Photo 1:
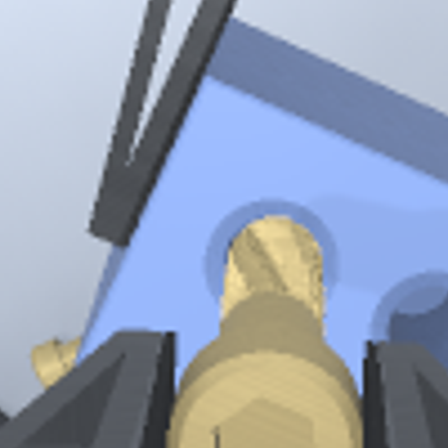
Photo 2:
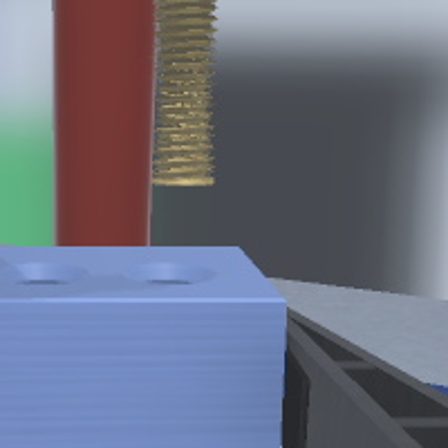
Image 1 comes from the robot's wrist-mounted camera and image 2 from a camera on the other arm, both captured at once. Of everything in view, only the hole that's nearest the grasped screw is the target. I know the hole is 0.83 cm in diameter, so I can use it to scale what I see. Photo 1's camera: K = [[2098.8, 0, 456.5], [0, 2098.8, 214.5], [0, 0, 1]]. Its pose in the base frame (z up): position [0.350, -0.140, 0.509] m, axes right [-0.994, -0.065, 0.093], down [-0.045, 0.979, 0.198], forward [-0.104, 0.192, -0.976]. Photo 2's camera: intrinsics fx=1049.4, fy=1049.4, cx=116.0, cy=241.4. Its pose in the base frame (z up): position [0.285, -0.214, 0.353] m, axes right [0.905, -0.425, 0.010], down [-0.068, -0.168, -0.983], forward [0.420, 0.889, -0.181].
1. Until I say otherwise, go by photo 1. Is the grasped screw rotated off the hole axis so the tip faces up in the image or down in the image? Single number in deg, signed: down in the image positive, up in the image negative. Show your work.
Tip at (275, 261)
30 mm back along its center line: (269, 377)
If it were straight, that would be at (280, 349)
The difference has a component of 27.4 px down in the image
At about 13.93 px/mm, that's 27.4 / 13.93 = 2.0 mm
Its rear end leans asin(2.0 / 30) = 4° that way, so its tip points up in the image
=> -4

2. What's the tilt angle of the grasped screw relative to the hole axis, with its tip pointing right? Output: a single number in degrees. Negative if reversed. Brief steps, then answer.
Tip at (275, 261)
30 mm back along its center line: (269, 377)
If it were straight, that would be at (280, 349)
The difference has a component of 12.0 px left
At about 14.42 px/mm, that's 12.0 / 14.42 = 0.8 mm
Its rear end leans asin(0.8 / 30) = 2° that way, so its tip points right
=> +2

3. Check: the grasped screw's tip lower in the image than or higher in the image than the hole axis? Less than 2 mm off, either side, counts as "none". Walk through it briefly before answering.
Tip at (275, 261), hole at (271, 265)
Gap along the axis ≈ 11.8 mm
Pushed straight in, it lands at (273, 234)
Its miss has a component of 30.9 px up in the image
Scale that way ≈ 10.99 px/mm
Offset = 30.9 / 10.99 = 2.8 mm
=> higher
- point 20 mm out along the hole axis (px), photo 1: (274, 316)
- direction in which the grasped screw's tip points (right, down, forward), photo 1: [-0.07, -0.25, 0.97]
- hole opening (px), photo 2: (169, 273)
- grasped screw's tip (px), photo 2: (182, 183)
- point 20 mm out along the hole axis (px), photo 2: (173, 115)
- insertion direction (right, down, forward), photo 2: [-0.01, 0.98, 0.20]
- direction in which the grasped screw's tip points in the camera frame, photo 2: [-0.01, 0.99, 0.13]
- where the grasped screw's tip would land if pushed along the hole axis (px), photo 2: (180, 278)
